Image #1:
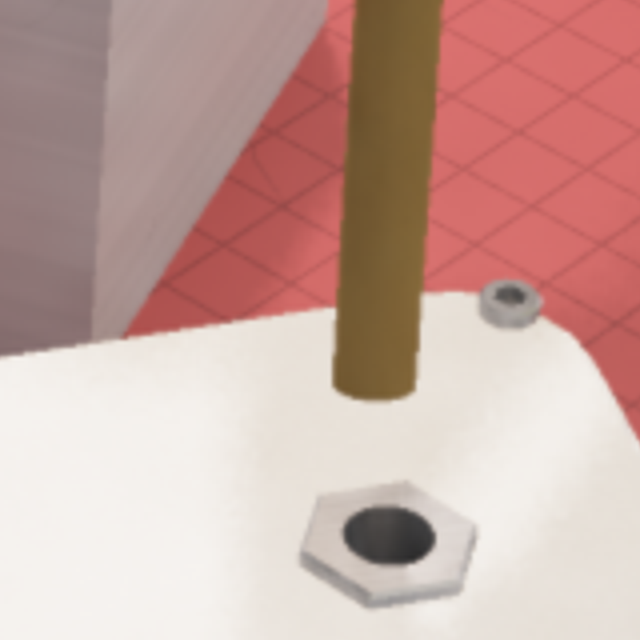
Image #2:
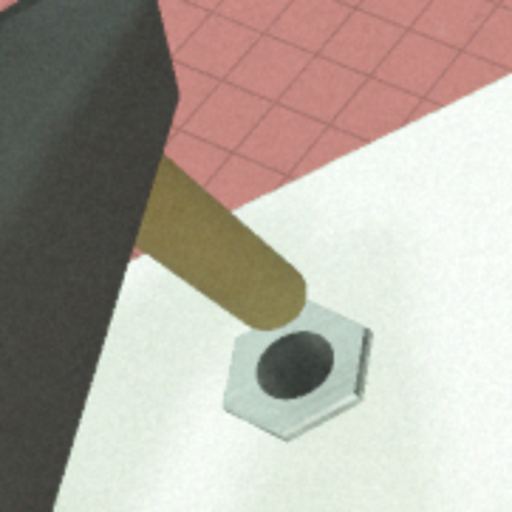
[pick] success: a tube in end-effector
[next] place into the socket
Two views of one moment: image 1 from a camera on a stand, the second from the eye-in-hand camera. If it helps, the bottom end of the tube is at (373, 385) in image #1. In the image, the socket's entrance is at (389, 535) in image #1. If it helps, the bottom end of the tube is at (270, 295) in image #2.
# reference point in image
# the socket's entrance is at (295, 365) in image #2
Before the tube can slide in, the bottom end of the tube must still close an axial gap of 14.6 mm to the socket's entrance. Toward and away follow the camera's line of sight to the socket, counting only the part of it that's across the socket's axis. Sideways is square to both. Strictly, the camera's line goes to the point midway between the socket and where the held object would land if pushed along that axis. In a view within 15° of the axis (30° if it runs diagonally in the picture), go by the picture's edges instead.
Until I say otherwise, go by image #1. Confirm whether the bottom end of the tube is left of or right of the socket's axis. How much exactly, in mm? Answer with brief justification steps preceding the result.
Tip at (373, 385), socket at (389, 535)
Gap along the axis ≈ 14.6 mm
Pushed straight in, it lands at (356, 527)
Its miss has a component of 33.2 px left
Scale that way ≈ 12.35 px/mm
Offset = 33.2 / 12.35 = 2.7 mm
So: Left, 2.7 mm

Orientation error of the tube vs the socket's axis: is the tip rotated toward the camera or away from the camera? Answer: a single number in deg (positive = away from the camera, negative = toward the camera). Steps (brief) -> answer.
Tip at (373, 385)
20 mm back along its center line: (389, 142)
If it were straight, that would be at (398, 177)
The difference has a component of 41.7 px away from the camera
At about 7.8 px/mm, that's 41.7 / 7.8 = 5.3 mm
Its upper end leans asin(5.3 / 20) = 15° that way, so its tip points toward the camera
So: -15

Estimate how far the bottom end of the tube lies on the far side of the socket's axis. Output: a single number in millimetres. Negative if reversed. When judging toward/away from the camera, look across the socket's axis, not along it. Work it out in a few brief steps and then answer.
Image #1: tip at (373, 385), socket at (389, 535)
Image #2: tip at (270, 295), socket at (295, 365)
Let g be the gap along the axis, d the offset away from image #1's camera, and s the offset to the right in image #1
s ≈ -2.7 mm
In image #1 it looks 11.6 mm out along the axis: 0.77 g + 0.64 d = 11.6
In image #2 it looks 6.6 mm out along the axis: 0.56 g - 0.7 d + 0.43 s = 6.6
Solving: g = 14.6 mm, d = 0.6 mm
So: 0.6

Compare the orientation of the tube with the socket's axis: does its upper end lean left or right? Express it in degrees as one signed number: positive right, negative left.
-3

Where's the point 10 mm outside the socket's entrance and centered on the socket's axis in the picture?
(401, 439)

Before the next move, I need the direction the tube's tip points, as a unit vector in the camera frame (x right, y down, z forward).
[0.01, 0.85, 0.53]

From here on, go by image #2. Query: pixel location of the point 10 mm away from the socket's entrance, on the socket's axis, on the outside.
(258, 318)

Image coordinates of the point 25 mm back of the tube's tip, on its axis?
(175, 221)

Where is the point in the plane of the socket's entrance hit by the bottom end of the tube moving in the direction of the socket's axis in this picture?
(322, 365)
